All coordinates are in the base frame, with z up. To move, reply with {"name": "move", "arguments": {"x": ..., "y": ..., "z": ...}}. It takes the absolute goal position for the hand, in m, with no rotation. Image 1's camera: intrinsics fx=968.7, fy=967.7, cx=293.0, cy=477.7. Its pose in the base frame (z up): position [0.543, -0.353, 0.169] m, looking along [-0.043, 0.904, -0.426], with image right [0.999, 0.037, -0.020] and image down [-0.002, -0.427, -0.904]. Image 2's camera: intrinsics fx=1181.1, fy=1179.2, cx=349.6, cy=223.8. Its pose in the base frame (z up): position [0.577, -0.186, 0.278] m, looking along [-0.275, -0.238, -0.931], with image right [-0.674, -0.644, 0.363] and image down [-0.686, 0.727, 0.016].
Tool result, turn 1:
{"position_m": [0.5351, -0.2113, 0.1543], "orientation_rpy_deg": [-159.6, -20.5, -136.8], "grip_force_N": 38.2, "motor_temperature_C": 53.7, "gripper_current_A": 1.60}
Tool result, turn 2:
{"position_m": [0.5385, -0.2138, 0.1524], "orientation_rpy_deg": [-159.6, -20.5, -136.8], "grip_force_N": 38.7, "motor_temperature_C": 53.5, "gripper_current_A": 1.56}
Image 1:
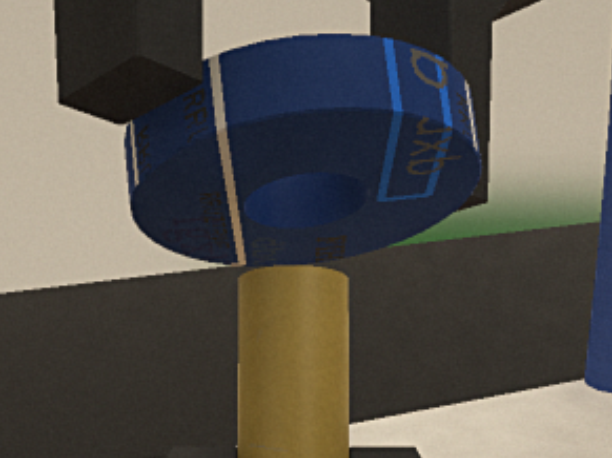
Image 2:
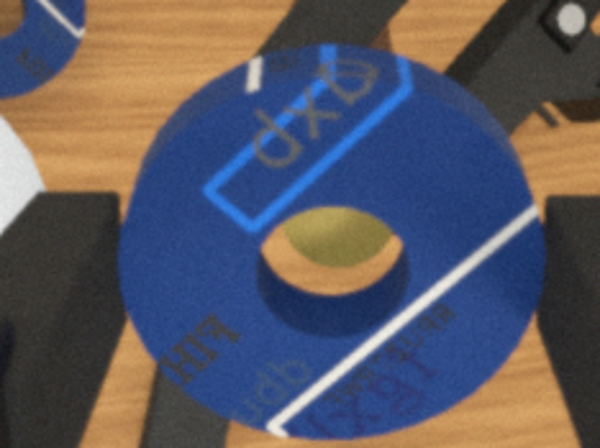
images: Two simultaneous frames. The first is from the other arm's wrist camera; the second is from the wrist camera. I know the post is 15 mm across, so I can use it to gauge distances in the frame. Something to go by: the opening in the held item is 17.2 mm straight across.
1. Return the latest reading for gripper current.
1.56 A

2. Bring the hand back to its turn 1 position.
{"name": "move", "arguments": {"x": 0.5351, "y": -0.2113, "z": 0.1543}}

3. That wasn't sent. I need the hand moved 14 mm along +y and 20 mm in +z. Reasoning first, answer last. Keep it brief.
Now at [0.5385, -0.2138, 0.1524]
Move by [0.0000, 0.0140, 0.0200]
x: 0.5385 + 0.0000 = 0.5385
y: -0.2138 + 0.0140 = -0.1998
z: 0.1524 + 0.0200 = 0.1724
So: {"name": "move", "arguments": {"x": 0.5385, "y": -0.1998, "z": 0.1724}}

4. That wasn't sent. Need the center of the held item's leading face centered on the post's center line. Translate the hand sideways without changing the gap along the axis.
{"name": "move", "arguments": {"x": 0.5367, "y": -0.2134, "z": 0.1522}}
